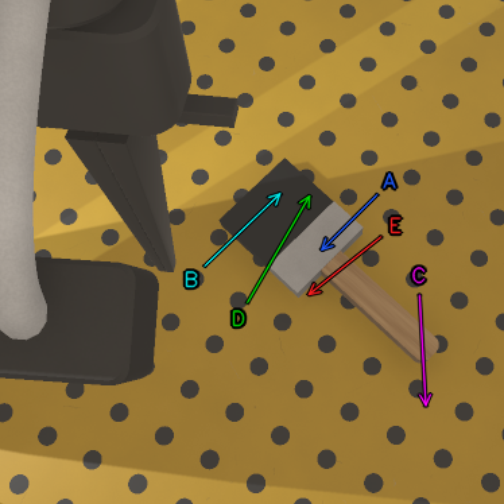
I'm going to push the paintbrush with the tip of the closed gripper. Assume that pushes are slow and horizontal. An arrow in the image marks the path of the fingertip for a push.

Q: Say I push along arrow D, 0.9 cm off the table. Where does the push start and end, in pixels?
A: From (247, 302) to (309, 196)

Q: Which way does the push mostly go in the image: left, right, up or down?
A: up

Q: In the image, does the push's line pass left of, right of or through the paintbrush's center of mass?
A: Left of it

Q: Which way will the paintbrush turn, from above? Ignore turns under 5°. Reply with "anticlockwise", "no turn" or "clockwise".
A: clockwise
